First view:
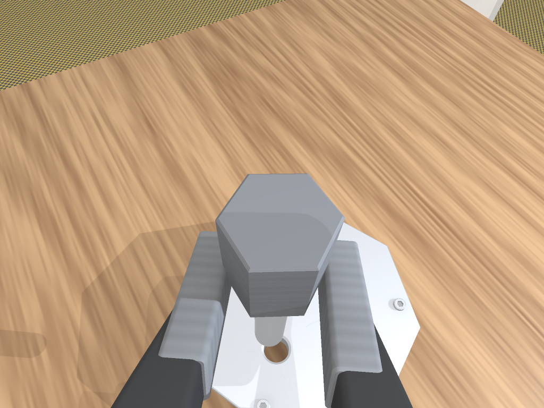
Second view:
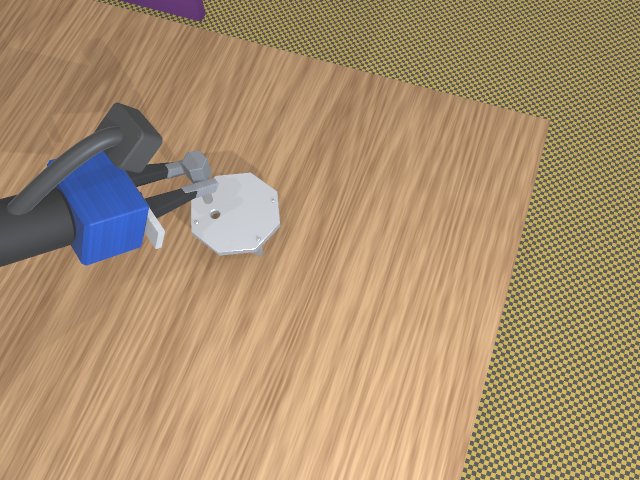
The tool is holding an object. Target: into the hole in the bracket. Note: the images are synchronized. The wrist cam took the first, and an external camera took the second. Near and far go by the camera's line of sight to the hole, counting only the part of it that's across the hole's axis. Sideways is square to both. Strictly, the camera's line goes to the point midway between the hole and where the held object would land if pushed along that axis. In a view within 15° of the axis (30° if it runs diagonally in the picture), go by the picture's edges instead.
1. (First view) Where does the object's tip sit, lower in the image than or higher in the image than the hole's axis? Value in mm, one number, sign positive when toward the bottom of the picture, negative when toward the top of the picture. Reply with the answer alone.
1
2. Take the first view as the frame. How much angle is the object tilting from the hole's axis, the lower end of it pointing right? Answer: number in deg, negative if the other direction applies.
-0.9
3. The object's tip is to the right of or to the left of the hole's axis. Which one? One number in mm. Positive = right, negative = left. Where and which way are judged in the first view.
-3
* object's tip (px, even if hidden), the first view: (269, 332)
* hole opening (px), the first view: (276, 348)
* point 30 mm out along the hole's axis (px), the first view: (279, 325)
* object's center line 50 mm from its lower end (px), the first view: (275, 268)
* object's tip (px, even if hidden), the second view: (208, 200)
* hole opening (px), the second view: (215, 214)
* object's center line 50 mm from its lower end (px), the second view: (198, 172)
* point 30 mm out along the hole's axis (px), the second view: (209, 199)
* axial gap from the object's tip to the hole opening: 25 mm
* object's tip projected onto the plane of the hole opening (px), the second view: (212, 212)
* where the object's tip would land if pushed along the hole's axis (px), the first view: (268, 350)
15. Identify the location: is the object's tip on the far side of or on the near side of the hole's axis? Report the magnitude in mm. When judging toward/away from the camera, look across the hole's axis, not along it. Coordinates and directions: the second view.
far side, 3 mm
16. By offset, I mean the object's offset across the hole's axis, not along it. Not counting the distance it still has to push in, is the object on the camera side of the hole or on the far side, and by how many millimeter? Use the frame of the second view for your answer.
On the far side, 3 mm.
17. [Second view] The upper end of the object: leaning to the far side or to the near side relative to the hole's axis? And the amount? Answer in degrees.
near side, 0.9°
